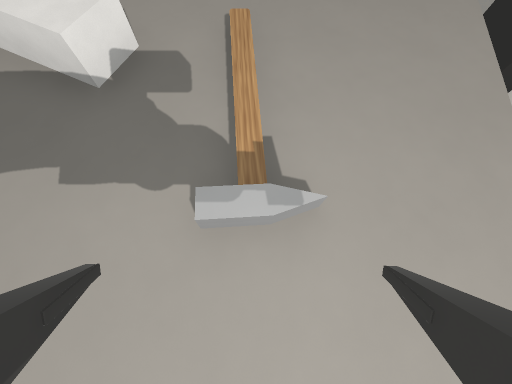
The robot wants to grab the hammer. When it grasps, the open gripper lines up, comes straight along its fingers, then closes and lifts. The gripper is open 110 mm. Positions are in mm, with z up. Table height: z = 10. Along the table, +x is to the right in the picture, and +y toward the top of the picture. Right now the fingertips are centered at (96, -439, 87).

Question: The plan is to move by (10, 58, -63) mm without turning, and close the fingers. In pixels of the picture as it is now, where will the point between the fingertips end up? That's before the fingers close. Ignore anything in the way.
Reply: (260, 192)

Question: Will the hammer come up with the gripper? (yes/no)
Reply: yes

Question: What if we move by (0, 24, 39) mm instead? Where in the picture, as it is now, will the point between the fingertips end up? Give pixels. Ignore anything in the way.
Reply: (246, 167)

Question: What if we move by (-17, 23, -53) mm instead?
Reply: (218, 237)

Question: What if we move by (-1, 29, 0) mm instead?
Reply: (242, 200)

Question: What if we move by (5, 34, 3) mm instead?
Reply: (258, 187)
